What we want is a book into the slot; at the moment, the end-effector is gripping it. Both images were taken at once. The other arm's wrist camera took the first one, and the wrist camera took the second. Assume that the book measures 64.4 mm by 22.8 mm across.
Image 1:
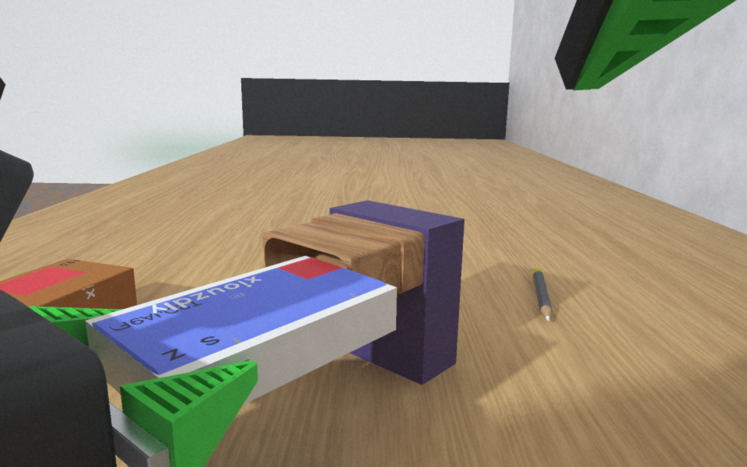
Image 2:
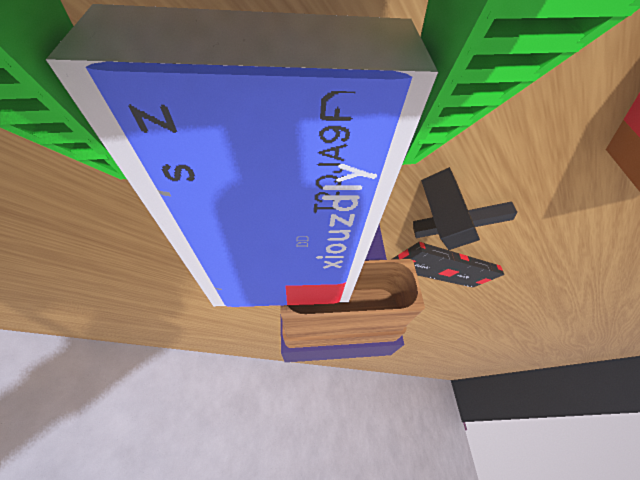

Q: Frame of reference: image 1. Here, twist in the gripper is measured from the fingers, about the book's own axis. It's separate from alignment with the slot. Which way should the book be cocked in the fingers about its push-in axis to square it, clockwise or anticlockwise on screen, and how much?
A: anticlockwise, 2°
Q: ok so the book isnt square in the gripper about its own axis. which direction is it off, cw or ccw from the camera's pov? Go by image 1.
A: cw
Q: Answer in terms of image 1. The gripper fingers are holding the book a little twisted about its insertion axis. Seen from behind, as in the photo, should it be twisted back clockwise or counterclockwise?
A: Counterclockwise
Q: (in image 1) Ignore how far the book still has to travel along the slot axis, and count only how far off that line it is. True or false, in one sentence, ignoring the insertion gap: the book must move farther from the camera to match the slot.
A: True, it must move farther from the camera.
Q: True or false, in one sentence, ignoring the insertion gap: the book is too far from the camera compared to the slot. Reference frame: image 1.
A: False, it is not too far from the camera.
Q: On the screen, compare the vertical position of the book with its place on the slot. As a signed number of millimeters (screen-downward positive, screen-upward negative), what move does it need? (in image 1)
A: -17.1 mm
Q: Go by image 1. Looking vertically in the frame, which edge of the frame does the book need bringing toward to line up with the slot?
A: The top edge
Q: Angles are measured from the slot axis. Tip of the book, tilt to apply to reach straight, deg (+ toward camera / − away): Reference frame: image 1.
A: -2°
